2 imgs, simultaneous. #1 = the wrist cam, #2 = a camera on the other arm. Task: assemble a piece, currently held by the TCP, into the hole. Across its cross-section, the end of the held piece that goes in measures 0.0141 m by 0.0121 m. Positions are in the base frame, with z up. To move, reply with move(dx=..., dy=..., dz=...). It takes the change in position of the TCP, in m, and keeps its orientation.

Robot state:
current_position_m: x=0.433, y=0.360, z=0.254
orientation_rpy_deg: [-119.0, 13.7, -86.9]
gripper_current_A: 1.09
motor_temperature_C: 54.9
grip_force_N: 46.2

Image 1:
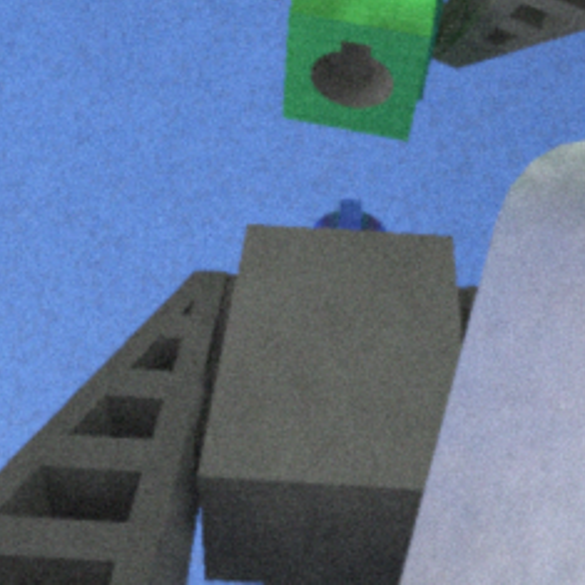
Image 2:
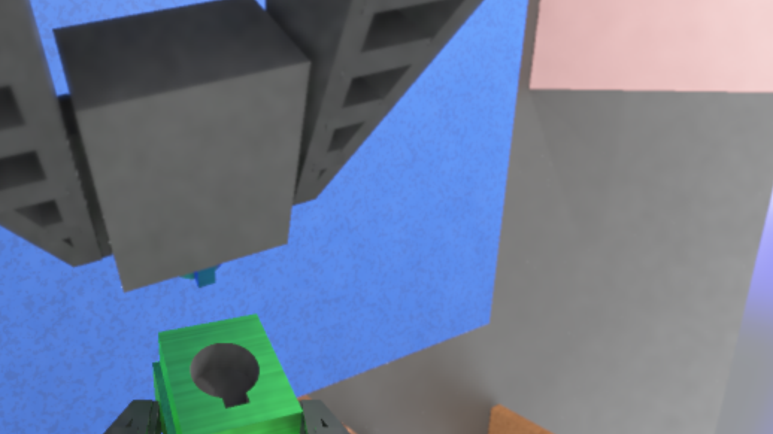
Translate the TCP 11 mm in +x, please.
move(dx=0.011, dy=0.000, dz=0.000)
